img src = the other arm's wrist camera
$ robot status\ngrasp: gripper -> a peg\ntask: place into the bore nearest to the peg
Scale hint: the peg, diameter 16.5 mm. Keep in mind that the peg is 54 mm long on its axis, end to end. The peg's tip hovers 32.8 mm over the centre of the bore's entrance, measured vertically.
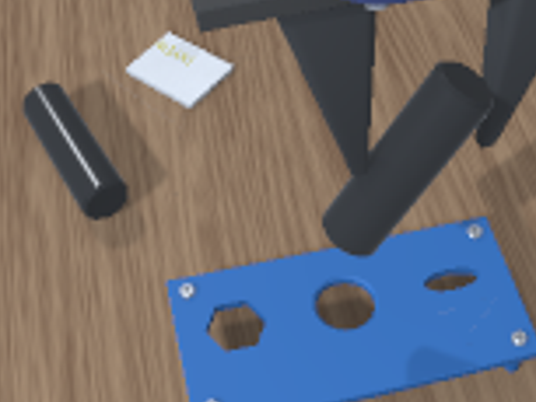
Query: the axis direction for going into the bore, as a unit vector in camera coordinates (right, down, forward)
[-0.03, 0.65, 0.76]
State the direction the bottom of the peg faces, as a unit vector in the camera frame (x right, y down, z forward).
[-0.52, 0.69, 0.51]
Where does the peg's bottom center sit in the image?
(347, 234)
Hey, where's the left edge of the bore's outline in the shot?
(316, 301)
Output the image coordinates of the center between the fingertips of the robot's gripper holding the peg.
(422, 155)
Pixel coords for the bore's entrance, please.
(345, 302)
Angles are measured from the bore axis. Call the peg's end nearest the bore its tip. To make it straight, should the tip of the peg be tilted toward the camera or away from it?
The tip should be tilted 13° away from the camera.
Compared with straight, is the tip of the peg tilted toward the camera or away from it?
The tip is tilted 13° toward the camera.
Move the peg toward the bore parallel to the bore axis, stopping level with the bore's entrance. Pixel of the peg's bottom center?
(345, 302)
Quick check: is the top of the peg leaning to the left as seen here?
No.
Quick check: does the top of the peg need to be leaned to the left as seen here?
Yes.
